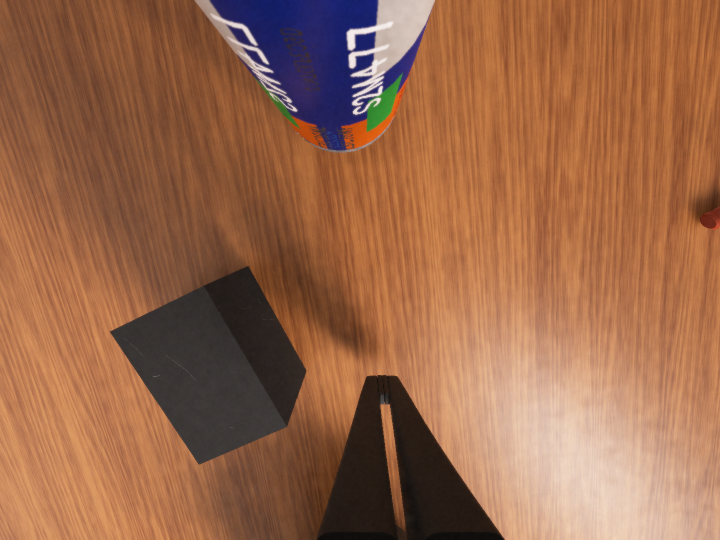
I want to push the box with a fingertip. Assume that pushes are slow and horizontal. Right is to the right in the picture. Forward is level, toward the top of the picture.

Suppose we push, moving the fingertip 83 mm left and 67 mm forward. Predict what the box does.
It slides, and turns counterclockwise by about 20° (seen from above).

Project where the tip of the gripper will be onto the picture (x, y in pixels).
[197, 243]

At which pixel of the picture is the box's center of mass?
[226, 354]

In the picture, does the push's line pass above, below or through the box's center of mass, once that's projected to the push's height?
Above it

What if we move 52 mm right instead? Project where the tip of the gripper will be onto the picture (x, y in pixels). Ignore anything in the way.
[489, 380]

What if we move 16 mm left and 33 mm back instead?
[349, 439]

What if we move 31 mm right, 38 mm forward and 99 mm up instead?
[676, 534]
